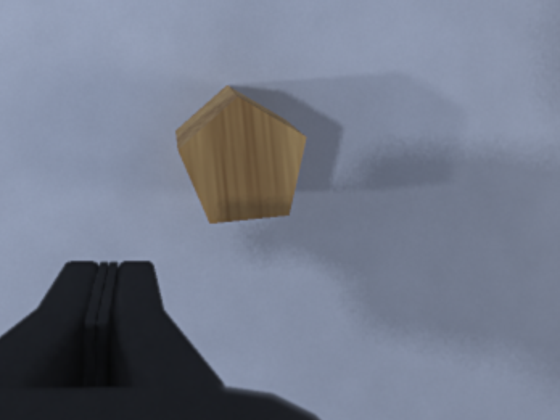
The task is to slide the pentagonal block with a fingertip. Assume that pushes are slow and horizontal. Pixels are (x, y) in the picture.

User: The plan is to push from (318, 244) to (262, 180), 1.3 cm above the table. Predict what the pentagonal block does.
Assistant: It slides along with almost no turn.
